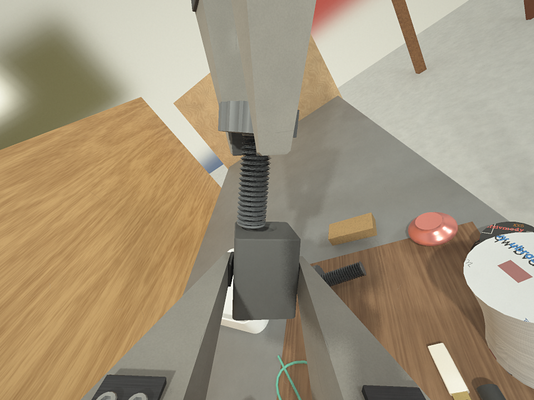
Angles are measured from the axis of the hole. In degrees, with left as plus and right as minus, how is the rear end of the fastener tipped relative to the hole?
-2°

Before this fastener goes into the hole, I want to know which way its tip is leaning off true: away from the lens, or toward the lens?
Away from the lens

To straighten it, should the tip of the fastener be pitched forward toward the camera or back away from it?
The tip should be pitched forward toward the camera.

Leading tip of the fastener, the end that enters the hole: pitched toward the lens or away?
Away

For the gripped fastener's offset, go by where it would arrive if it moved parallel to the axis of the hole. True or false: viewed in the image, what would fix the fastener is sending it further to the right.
True

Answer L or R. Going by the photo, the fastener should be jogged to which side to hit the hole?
R
